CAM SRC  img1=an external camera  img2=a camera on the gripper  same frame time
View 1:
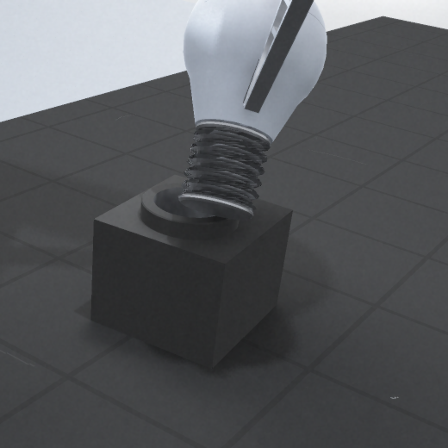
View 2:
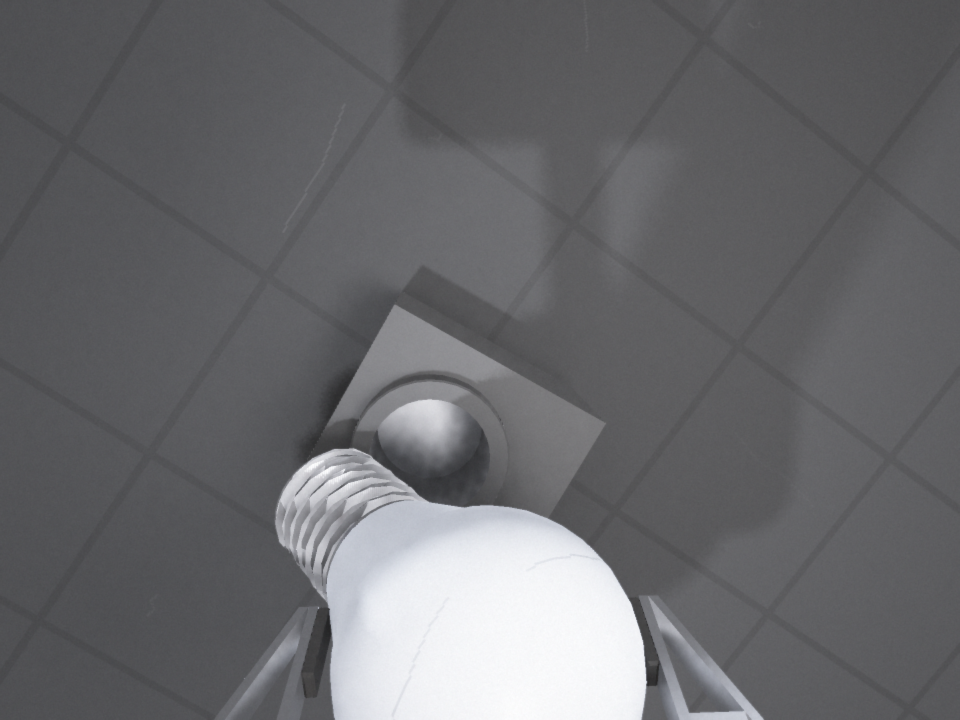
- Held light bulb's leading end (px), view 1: [215, 210]
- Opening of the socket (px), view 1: [191, 201]
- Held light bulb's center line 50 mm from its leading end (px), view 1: [250, 62]
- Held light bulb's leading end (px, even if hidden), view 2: [331, 503]
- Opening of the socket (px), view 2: [429, 458]
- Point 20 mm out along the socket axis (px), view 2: [429, 489]
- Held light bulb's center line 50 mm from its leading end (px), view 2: [468, 642]
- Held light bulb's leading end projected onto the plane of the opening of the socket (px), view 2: [335, 492]
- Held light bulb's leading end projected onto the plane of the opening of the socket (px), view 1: [213, 228]
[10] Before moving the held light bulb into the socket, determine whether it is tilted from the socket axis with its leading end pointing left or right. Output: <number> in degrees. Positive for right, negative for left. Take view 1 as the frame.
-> -7
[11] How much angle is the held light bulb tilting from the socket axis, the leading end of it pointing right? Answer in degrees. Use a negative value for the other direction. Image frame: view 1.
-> -7
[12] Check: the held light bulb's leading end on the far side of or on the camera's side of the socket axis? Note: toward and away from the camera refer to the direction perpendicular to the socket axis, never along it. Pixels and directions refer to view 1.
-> Camera's side
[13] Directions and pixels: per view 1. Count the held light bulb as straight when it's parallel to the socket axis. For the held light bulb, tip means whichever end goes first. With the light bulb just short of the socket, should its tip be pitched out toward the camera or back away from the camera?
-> Back away from the camera
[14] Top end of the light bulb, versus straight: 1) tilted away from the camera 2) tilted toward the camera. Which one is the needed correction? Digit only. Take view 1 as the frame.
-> 2
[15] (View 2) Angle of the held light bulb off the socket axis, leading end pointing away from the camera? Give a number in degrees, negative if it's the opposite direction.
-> -3
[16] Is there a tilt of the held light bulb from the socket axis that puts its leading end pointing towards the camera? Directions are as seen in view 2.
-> Yes
